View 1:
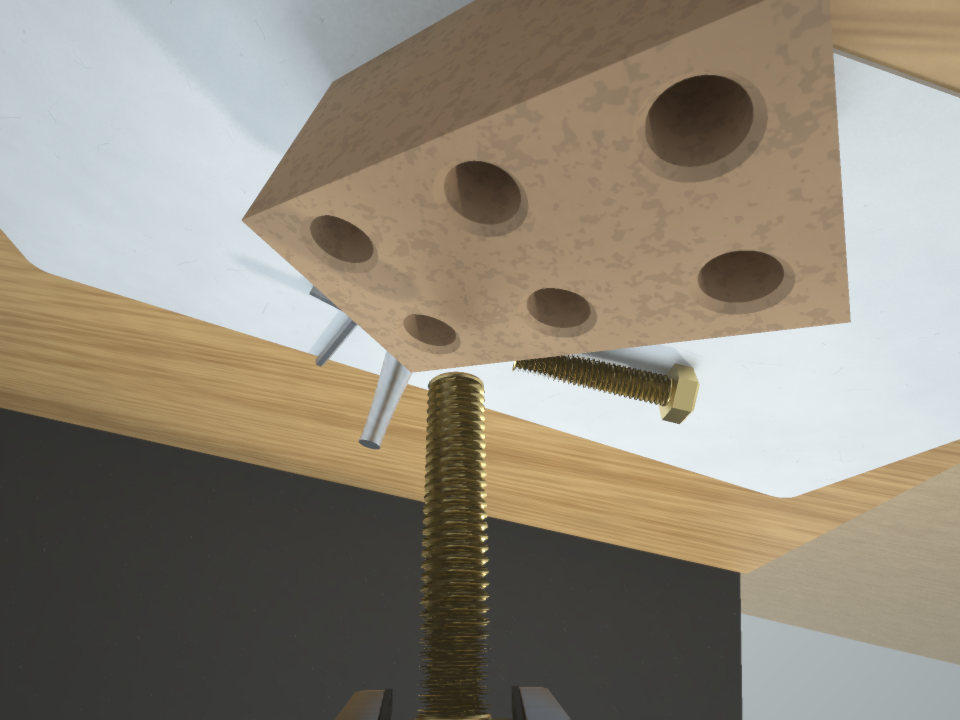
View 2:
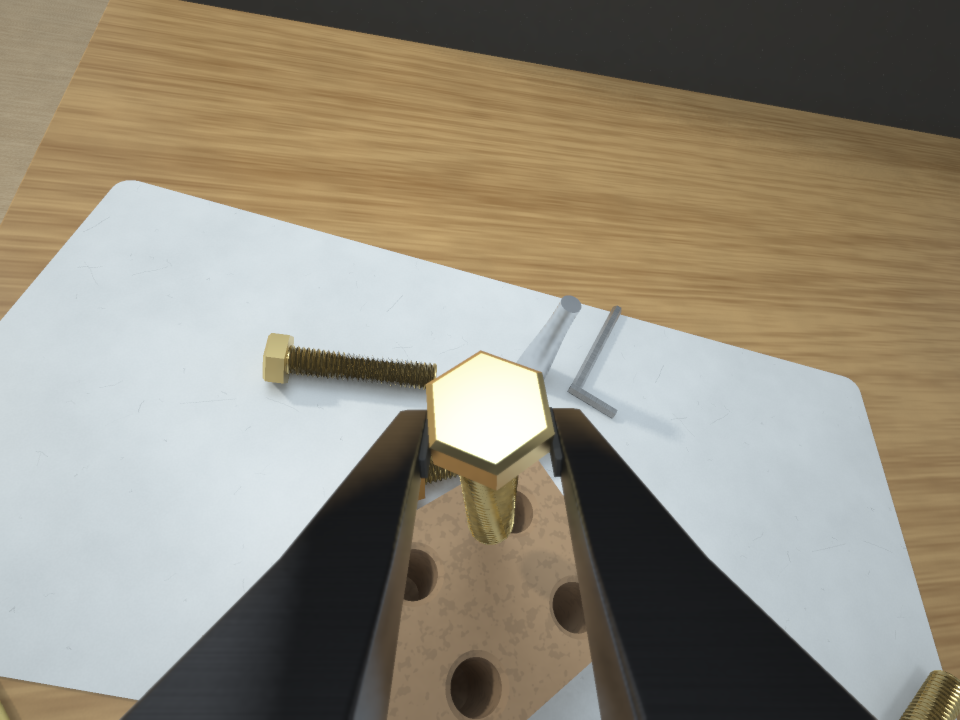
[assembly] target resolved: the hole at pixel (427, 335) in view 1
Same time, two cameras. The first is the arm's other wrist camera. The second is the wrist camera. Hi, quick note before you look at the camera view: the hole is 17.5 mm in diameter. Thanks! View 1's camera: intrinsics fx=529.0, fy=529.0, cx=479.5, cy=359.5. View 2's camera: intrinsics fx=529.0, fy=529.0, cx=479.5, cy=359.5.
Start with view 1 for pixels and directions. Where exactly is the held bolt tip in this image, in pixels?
[456, 384]

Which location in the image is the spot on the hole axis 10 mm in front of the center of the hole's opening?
[418, 361]

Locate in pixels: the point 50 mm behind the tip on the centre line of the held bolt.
[454, 577]

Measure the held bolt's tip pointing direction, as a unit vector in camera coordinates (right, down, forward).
[-0.02, -0.86, 0.51]

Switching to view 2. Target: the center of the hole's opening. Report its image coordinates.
[513, 509]

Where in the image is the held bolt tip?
[490, 522]

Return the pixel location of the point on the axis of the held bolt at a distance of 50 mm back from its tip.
[489, 470]

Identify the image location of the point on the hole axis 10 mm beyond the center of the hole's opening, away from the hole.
[520, 501]

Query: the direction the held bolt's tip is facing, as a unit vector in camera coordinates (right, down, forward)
[0.02, 0.53, 0.85]

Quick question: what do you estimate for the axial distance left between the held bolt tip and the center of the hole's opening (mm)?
21 mm

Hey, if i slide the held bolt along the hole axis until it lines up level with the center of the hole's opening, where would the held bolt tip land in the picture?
[476, 536]

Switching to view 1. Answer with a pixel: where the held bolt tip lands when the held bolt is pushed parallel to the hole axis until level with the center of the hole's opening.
[474, 325]

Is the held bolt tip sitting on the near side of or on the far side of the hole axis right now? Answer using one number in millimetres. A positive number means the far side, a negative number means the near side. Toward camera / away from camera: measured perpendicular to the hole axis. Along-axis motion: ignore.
-14

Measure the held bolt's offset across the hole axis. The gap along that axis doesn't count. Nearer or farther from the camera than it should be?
nearer

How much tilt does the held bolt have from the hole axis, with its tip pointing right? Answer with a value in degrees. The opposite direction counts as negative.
-14

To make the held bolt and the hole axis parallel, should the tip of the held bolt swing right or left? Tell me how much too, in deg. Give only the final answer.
right, 14°

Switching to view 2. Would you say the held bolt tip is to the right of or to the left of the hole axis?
left

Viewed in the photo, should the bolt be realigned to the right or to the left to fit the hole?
Right
